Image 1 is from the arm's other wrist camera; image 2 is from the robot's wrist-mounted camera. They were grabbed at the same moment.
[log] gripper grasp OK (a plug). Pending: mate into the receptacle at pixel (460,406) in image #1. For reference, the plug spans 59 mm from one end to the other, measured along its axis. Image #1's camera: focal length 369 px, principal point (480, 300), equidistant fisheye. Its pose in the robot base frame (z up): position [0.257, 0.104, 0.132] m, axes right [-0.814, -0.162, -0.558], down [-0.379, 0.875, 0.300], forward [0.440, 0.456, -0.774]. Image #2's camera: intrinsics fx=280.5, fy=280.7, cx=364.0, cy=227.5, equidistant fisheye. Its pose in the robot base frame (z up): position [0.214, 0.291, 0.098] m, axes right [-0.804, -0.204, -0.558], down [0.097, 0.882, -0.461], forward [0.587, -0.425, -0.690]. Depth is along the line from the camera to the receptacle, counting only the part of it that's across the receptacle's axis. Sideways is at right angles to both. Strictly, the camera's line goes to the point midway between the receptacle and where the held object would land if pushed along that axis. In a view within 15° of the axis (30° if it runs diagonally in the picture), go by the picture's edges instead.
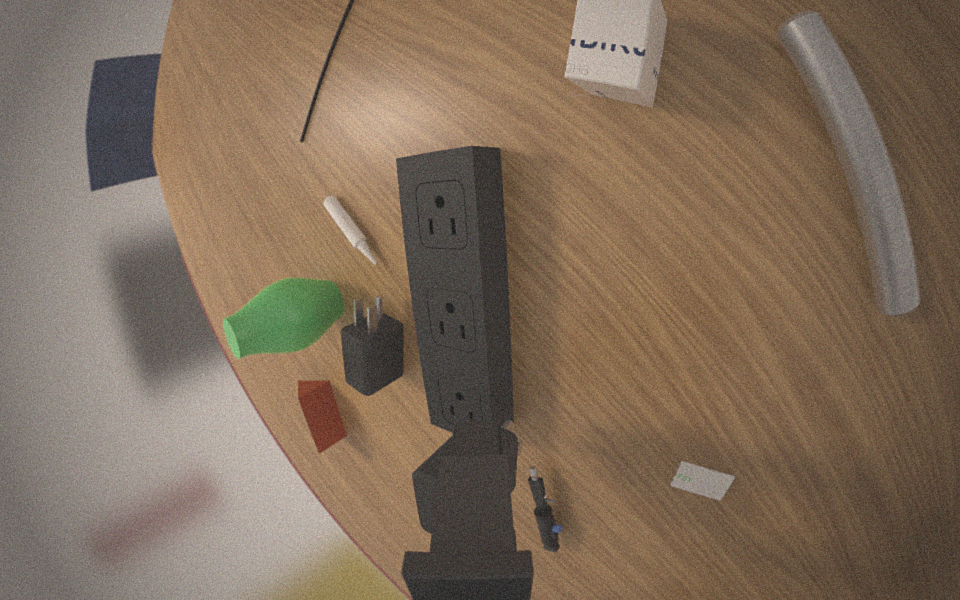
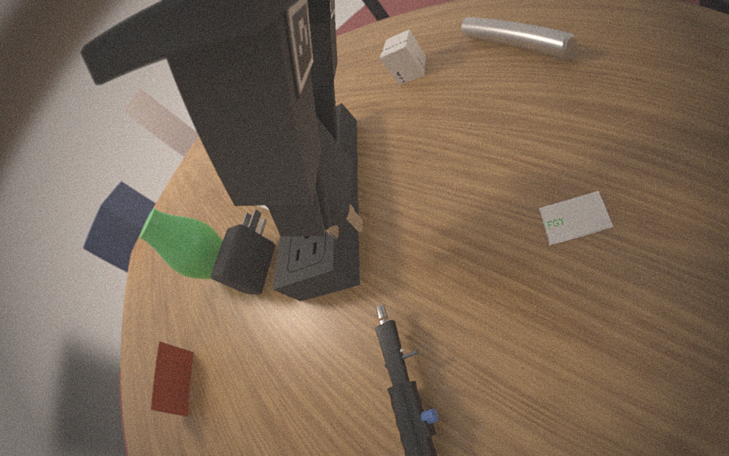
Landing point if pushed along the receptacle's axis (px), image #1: (514, 428)

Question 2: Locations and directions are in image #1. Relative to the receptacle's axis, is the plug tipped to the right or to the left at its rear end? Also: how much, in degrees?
Right, 1.9°

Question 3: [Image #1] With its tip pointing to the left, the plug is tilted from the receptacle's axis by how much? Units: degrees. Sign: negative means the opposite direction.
1.9
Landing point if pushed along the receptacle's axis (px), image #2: (355, 226)
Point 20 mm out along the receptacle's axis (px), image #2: (279, 226)
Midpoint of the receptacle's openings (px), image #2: (306, 243)
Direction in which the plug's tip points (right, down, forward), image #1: [0.49, -0.25, 0.84]
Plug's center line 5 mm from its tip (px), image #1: (505, 439)

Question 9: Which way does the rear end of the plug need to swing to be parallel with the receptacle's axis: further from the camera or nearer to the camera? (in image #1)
Further
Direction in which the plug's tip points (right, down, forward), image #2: [0.49, 0.54, 0.69]
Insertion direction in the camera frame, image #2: [0.56, 0.46, 0.69]
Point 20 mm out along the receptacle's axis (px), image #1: (436, 426)
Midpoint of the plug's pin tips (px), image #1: (509, 433)

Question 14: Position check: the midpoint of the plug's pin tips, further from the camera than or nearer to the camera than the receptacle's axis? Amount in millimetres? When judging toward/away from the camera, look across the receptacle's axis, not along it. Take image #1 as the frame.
Nearer, 18 mm

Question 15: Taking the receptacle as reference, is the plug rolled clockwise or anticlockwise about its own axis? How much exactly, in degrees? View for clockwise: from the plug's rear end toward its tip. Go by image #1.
Clockwise, 1.8°
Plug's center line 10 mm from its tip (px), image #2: (338, 209)
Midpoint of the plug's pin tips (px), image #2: (349, 221)
